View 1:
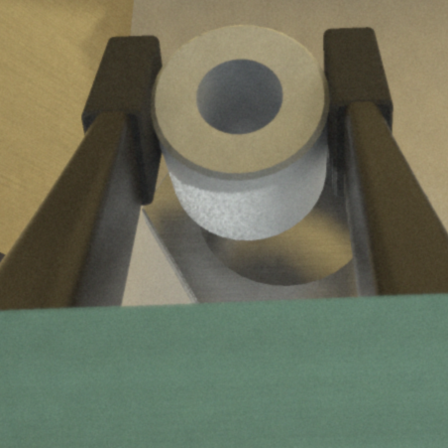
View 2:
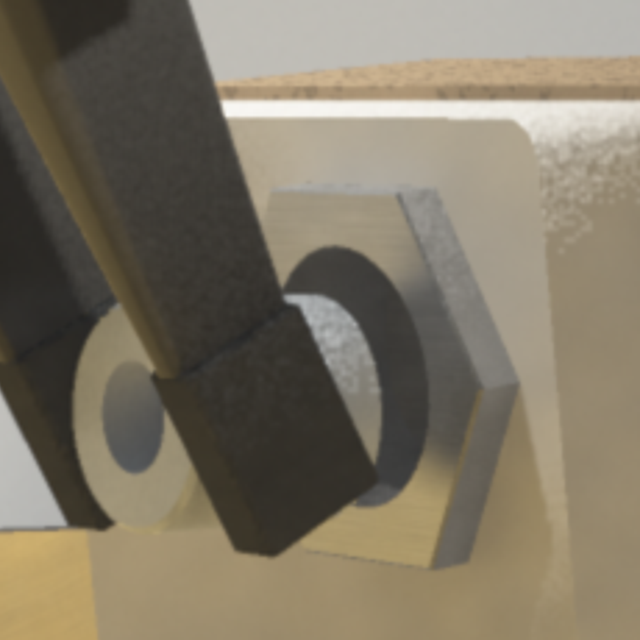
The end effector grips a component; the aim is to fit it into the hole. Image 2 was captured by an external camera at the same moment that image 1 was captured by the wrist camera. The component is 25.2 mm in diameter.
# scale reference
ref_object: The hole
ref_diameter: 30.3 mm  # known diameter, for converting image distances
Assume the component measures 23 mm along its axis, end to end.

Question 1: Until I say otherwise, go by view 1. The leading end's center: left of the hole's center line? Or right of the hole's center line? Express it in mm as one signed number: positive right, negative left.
-6
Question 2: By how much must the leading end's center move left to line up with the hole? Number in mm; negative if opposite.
-6
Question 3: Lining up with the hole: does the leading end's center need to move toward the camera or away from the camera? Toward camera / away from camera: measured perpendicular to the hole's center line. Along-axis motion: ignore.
toward
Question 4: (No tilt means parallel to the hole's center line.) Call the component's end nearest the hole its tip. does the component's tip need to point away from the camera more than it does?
no
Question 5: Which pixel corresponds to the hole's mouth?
(285, 202)
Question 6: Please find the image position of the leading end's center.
(249, 166)
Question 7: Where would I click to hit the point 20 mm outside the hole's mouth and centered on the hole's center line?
(282, 137)
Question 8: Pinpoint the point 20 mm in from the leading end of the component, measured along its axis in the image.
(241, 106)
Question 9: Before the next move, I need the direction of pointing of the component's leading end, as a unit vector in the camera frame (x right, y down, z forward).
[0.02, 0.51, 0.86]
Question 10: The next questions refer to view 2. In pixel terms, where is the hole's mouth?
(348, 377)
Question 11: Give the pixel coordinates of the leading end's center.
(313, 408)
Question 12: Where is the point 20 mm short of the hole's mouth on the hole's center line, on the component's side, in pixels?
(198, 403)
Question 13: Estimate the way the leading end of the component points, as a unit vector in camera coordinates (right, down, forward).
[0.70, -0.04, 0.71]
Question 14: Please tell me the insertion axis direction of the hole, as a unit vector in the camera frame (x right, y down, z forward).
[0.70, -0.15, 0.70]
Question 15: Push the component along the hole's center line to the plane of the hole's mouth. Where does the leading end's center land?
(379, 396)
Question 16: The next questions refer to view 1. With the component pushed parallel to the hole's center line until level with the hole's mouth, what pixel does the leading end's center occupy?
(252, 194)
